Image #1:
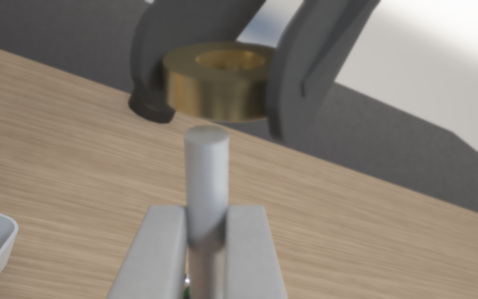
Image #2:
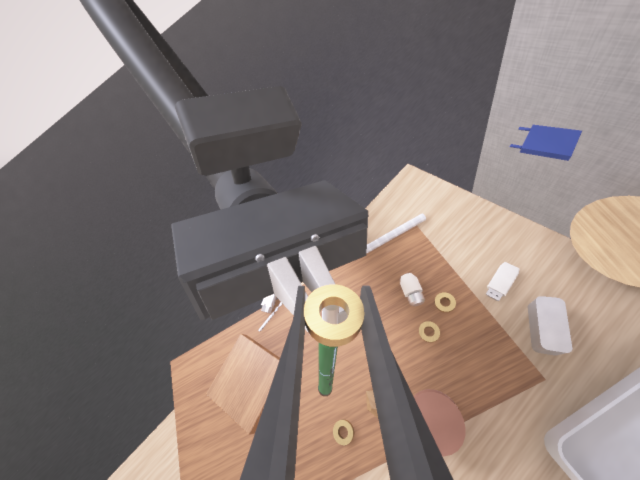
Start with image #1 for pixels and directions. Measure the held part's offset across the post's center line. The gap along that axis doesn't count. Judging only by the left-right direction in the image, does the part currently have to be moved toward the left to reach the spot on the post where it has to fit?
Yes
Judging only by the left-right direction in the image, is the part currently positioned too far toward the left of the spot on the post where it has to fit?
No
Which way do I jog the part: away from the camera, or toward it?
toward
